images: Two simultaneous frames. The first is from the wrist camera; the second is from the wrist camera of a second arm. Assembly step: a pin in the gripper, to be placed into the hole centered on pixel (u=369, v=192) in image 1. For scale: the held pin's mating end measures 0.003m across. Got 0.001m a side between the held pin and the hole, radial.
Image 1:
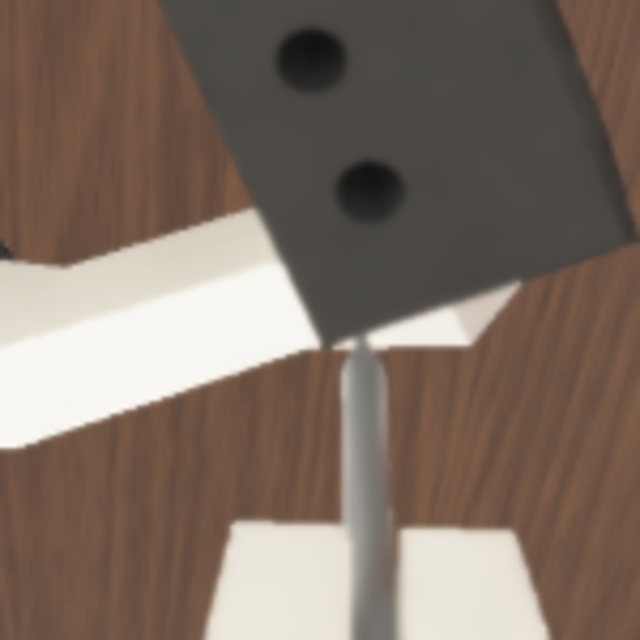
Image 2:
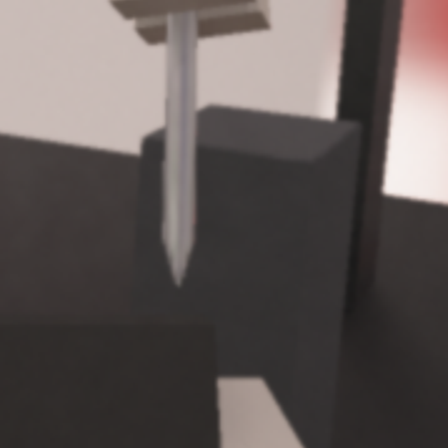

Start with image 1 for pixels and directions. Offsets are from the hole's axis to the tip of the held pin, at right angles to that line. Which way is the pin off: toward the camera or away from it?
Away from the camera, 10 mm.
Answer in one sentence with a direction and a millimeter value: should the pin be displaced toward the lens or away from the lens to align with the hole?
It should be displaced 10 mm toward the lens.
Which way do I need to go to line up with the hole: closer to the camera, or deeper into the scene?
Closer to the camera.
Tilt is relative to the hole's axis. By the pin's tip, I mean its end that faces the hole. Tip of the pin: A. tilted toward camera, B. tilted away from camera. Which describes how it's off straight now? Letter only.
A
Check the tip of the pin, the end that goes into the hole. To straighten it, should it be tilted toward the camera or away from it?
Away from it
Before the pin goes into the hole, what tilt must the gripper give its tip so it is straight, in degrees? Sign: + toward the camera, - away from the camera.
-4°
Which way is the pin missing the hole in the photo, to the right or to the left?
It's missing it to the left.
